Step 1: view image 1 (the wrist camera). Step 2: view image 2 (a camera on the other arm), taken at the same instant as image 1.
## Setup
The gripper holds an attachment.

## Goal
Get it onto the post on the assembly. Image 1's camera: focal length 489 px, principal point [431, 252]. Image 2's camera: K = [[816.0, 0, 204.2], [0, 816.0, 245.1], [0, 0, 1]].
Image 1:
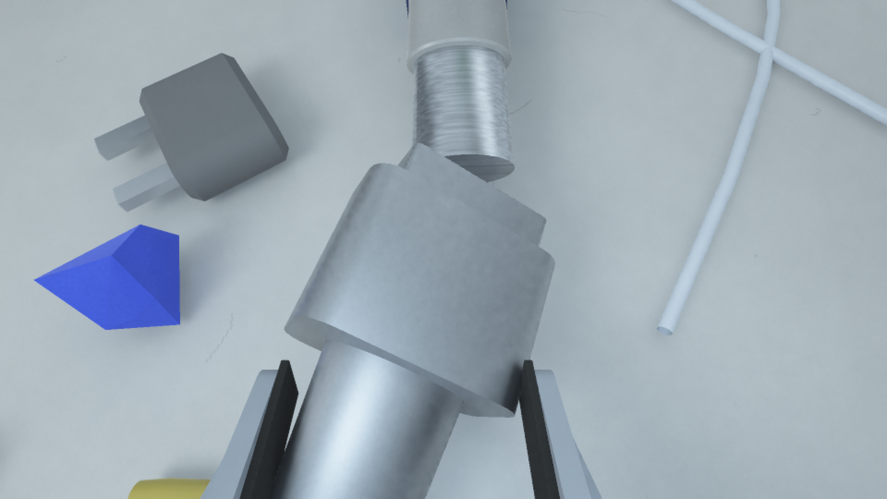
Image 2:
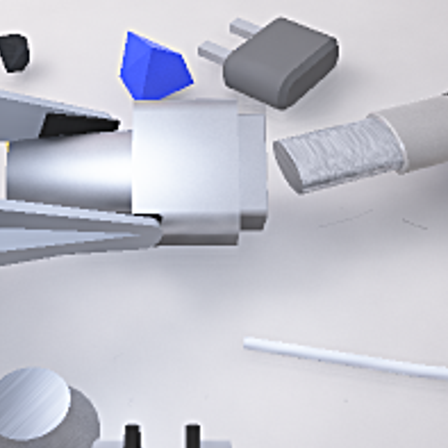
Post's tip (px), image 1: [462, 170]
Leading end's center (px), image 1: [463, 199]
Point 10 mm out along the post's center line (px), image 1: [463, 205]
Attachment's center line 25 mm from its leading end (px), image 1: [426, 295]
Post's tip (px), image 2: [287, 167]
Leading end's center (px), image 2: [264, 173]
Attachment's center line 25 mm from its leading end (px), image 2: [187, 173]
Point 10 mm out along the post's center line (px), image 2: [259, 174]
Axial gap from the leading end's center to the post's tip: 8.3 mm
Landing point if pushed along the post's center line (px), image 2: [287, 167]
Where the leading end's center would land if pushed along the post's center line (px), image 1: [462, 170]
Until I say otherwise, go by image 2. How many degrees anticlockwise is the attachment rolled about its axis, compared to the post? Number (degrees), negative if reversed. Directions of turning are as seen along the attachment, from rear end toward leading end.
-29
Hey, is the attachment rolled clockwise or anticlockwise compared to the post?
Clockwise
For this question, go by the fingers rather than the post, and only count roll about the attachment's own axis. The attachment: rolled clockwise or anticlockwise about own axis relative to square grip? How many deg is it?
25 degrees clockwise
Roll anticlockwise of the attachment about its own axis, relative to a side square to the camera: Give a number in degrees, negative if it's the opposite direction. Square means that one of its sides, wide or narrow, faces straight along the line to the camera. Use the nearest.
19
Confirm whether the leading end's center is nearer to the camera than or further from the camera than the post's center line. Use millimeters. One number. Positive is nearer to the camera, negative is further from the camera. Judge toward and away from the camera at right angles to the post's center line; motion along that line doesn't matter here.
0.0
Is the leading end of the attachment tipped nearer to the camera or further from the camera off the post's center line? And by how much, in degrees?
14 degrees nearer
